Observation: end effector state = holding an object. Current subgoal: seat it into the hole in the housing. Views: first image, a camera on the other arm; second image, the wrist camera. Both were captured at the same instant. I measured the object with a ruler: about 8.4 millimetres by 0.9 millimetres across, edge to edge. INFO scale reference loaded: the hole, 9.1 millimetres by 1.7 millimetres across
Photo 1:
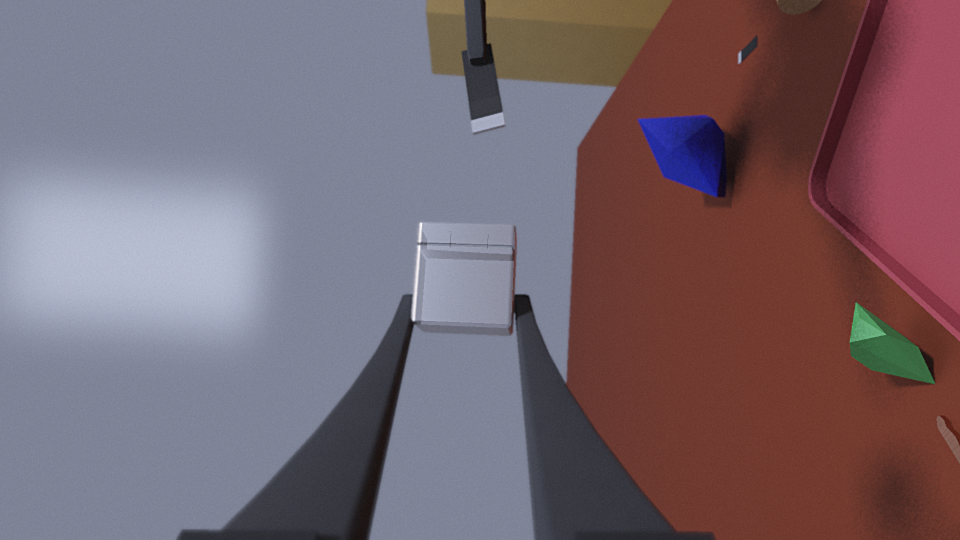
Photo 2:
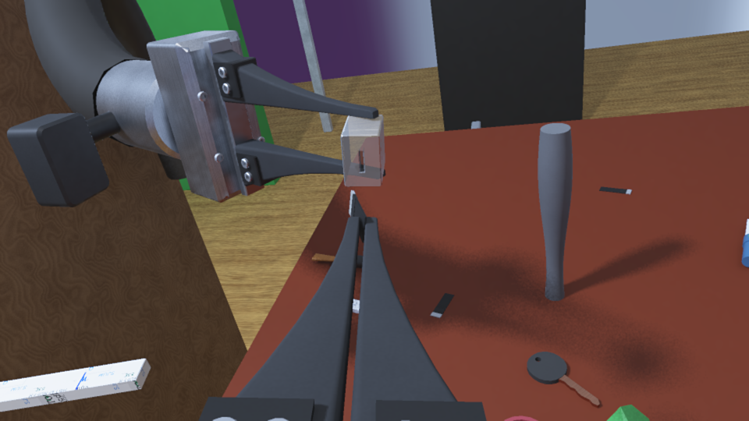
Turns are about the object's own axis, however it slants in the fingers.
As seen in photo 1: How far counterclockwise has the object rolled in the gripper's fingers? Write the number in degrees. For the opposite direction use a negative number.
+5

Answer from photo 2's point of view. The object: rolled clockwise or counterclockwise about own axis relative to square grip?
Clockwise
